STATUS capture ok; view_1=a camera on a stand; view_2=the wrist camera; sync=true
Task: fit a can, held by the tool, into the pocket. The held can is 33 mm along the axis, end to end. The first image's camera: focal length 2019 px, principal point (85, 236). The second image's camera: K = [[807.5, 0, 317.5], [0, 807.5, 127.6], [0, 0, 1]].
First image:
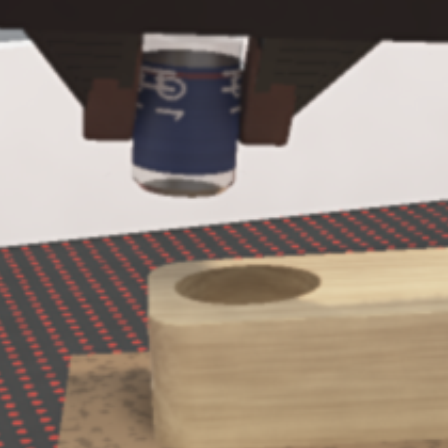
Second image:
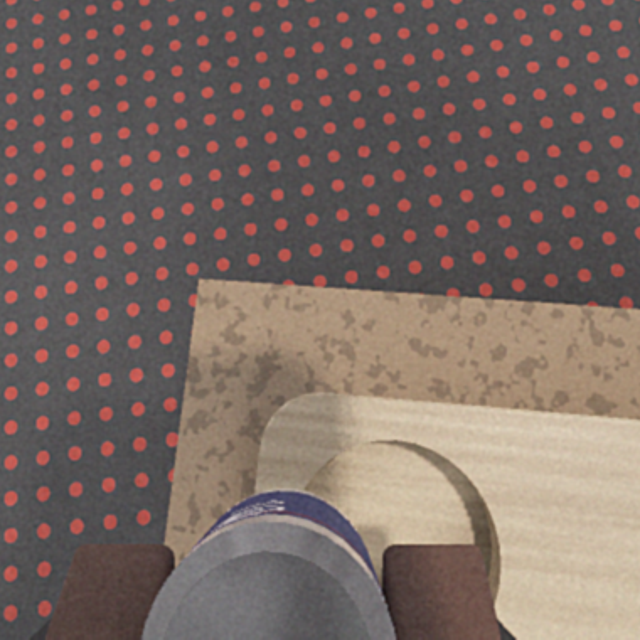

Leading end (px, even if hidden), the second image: (283, 584)
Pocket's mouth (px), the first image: (247, 284)
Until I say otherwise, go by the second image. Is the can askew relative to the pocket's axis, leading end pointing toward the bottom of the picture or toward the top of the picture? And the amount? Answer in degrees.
Up, 1°
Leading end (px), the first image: (182, 187)
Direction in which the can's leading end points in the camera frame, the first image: [-0.04, 0.97, 0.25]
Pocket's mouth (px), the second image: (392, 554)
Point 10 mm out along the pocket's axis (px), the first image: (245, 237)
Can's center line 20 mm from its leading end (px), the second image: (275, 629)
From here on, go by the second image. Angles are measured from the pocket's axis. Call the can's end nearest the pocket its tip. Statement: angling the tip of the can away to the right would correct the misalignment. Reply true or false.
true
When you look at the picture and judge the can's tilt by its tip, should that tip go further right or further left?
The tip should go further right.
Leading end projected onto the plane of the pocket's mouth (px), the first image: (187, 289)
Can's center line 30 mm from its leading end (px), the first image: (190, 41)
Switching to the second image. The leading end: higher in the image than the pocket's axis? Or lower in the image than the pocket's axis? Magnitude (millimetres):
Lower, 0.4 mm
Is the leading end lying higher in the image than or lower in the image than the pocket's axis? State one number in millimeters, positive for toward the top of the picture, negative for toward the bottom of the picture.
-0.4
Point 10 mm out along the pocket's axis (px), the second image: (390, 566)
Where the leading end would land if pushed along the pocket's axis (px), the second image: (305, 555)
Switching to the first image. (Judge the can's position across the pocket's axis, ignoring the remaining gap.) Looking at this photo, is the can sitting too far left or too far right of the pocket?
It's sitting too far left.
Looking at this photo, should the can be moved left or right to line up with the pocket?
It should be moved right.
